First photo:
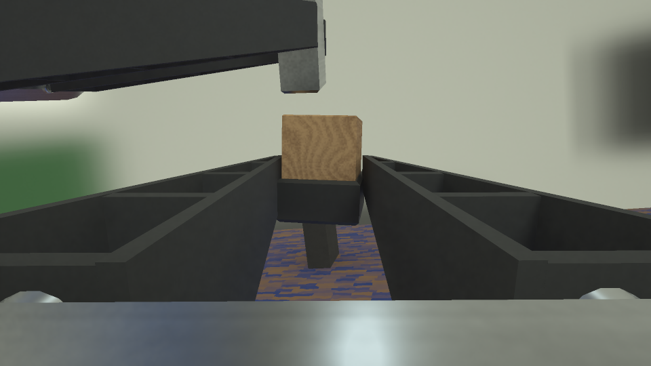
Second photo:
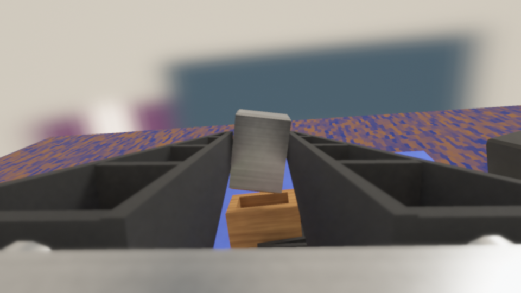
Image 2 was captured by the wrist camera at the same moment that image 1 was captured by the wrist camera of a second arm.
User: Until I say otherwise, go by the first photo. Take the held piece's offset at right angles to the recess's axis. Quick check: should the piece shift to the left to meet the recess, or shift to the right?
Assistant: It should shift to the right.
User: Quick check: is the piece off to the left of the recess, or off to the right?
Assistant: It's off to the left.
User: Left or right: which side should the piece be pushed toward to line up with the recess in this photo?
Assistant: right
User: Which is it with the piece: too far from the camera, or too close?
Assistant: Too far from the camera, 3 mm.
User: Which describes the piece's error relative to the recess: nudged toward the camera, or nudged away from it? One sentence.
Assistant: It's nudged away from the camera.
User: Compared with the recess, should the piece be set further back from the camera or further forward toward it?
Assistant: Further forward
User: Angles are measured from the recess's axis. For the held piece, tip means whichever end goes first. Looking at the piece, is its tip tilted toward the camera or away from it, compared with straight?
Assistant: away
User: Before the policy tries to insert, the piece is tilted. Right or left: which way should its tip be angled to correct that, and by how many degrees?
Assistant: Left, 4 degrees
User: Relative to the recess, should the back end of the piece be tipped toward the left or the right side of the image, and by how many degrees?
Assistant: Toward the right side, 4 degrees
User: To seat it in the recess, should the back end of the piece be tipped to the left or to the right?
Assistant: right
